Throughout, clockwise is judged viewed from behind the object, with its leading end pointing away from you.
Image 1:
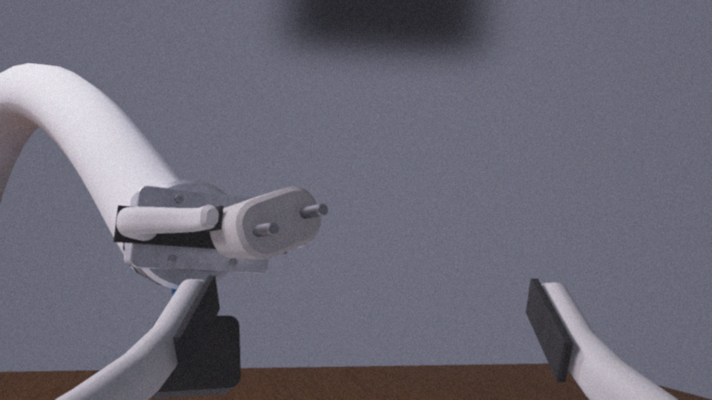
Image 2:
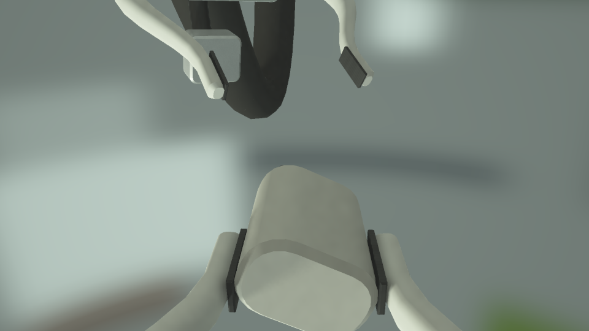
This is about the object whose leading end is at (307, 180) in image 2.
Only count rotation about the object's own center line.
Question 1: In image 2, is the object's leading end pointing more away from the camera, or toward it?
away
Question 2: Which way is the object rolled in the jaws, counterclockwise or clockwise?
clockwise
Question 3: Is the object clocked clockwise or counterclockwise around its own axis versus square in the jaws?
clockwise
